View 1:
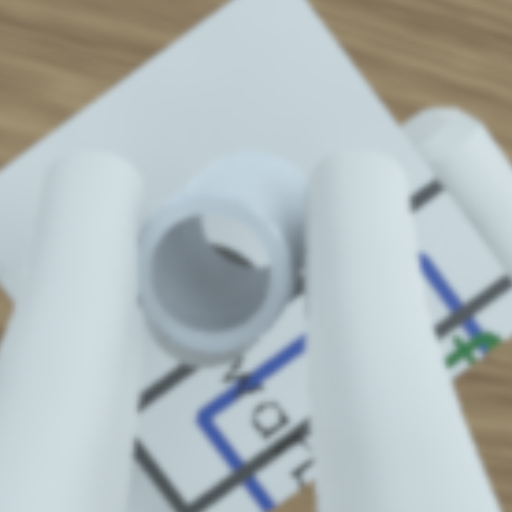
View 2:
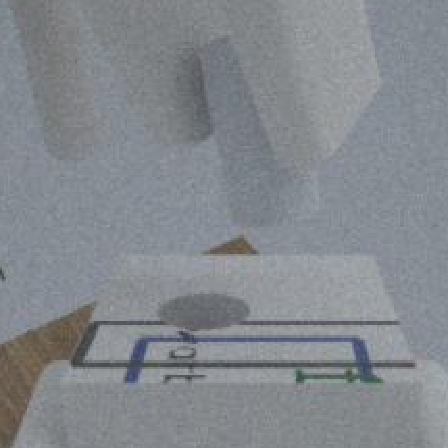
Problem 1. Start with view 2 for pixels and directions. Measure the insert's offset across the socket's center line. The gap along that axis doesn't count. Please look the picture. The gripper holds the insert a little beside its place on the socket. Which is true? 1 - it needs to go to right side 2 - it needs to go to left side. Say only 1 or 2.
2
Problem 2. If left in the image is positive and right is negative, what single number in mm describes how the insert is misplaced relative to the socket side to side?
-9.8 mm
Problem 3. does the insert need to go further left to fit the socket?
yes
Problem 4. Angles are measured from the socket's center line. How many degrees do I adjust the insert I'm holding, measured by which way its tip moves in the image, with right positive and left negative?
-9°
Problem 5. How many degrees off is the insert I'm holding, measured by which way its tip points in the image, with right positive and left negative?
9°
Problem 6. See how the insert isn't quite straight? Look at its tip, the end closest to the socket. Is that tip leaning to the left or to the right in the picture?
Right
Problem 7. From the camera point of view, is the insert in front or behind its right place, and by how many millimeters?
Behind, 5.1 mm
